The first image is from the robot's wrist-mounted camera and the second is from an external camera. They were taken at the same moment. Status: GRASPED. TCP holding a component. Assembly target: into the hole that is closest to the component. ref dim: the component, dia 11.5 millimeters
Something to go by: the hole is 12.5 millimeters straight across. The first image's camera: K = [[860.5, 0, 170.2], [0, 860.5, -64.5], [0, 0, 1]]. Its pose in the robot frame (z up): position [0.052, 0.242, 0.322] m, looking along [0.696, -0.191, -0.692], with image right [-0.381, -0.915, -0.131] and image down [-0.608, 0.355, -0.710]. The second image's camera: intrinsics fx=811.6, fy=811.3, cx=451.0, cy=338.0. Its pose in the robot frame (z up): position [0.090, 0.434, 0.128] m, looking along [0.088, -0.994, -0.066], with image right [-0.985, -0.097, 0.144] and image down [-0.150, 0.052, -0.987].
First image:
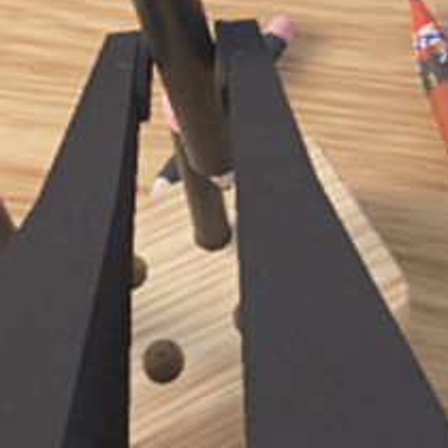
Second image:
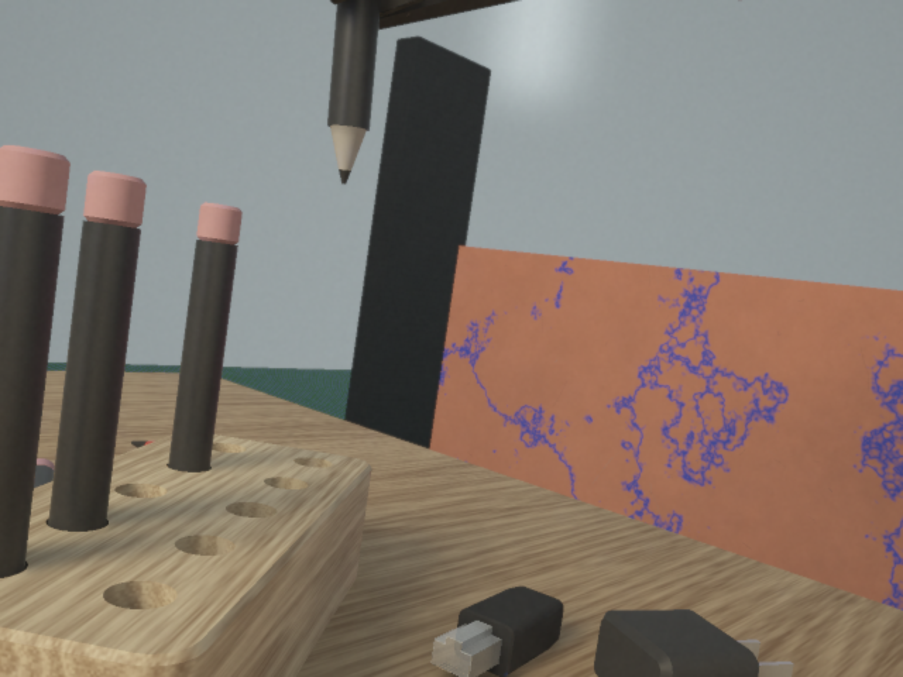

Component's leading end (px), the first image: (228, 189)
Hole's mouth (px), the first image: (253, 316)
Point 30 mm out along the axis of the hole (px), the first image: (246, 271)
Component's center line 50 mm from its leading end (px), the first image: (182, 47)
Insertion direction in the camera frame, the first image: [0.13, 0.71, 0.69]
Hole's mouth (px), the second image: (286, 483)
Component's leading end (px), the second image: (343, 184)
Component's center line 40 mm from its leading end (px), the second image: (356, 31)
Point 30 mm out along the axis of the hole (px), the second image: (300, 378)
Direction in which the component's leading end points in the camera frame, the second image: [-0.10, 0.99, 0.13]
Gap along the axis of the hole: 85.0 mm
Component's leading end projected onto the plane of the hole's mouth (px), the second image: (302, 488)
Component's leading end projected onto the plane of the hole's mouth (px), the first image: (253, 339)
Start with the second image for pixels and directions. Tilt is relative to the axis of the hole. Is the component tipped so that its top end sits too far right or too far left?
left
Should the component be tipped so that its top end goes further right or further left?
right
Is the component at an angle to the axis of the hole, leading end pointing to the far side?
Yes
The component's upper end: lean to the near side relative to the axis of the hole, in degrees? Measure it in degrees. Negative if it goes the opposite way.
3
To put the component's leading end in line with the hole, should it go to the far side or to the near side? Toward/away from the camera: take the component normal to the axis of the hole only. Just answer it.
Far side
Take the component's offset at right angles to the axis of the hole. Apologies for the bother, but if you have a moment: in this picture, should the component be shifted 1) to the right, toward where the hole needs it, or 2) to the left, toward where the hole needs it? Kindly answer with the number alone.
2
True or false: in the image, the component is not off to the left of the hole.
True
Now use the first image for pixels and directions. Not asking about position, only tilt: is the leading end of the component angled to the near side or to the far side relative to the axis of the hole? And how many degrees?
Near side, 1 degree
